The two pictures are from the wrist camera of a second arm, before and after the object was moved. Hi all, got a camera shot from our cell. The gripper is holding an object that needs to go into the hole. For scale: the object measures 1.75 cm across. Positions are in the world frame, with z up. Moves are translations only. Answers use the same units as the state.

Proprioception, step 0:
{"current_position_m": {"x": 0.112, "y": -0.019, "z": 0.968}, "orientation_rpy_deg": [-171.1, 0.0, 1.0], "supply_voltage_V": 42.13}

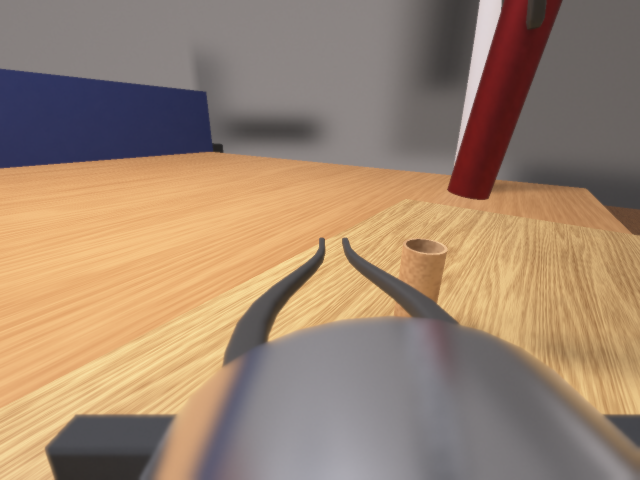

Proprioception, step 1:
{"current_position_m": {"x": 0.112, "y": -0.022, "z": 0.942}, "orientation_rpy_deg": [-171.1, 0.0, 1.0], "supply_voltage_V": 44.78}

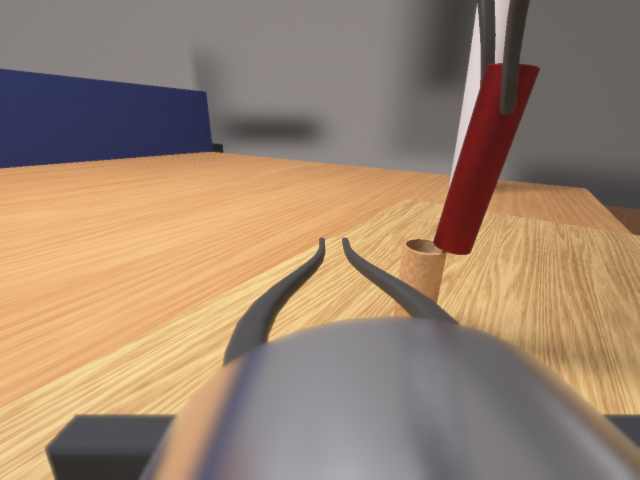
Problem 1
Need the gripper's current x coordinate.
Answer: 0.112

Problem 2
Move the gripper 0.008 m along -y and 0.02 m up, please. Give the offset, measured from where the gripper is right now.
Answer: {"x": 0.000, "y": -0.008, "z": 0.020}

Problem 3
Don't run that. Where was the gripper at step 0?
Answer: {"x": 0.112, "y": -0.019, "z": 0.968}
